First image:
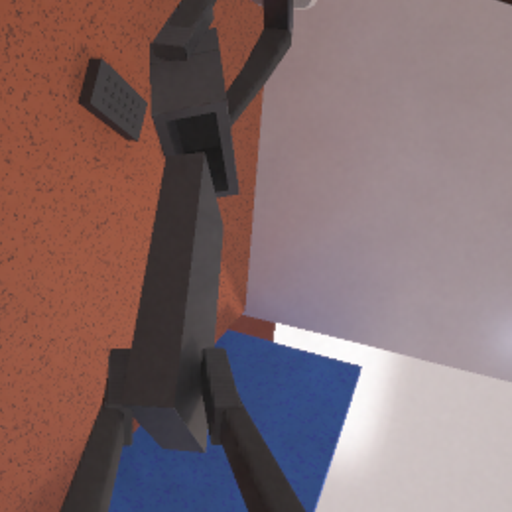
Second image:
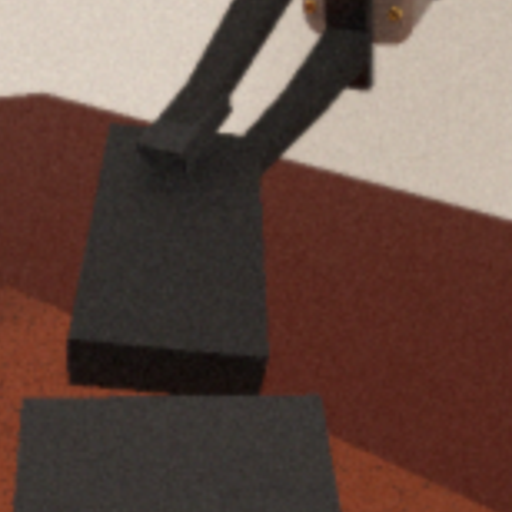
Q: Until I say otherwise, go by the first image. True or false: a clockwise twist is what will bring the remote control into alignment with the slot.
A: True
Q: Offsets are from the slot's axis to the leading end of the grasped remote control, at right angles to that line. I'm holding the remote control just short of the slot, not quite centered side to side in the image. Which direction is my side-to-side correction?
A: Rightward.
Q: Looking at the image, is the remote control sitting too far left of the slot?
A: Yes
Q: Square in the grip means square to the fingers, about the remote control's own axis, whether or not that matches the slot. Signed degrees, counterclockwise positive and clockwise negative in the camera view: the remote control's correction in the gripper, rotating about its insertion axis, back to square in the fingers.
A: -17°
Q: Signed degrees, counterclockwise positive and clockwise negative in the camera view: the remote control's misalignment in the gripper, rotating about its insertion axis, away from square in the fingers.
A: 17°
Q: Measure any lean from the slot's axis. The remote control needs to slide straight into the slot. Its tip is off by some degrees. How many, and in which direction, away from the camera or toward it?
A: 5 degrees, away from the camera.
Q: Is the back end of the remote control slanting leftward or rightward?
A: It slants leftward.
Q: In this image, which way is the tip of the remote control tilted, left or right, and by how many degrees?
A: Right, 9 degrees
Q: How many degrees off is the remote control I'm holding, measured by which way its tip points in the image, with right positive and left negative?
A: 9°
